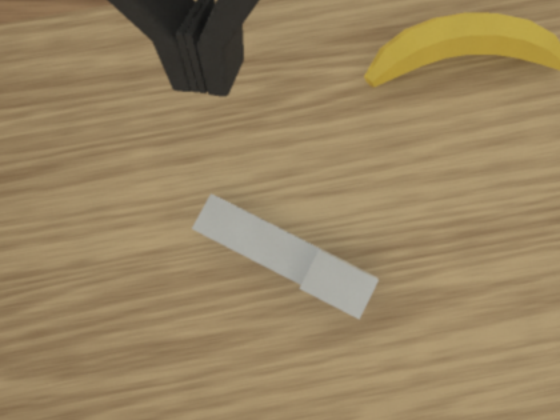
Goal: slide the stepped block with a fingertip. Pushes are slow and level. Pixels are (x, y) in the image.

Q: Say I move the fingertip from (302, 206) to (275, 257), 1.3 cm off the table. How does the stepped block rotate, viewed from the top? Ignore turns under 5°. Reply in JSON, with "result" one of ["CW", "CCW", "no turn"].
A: {"result": "CCW"}

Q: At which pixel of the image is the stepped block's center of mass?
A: (300, 261)

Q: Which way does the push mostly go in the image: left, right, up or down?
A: down
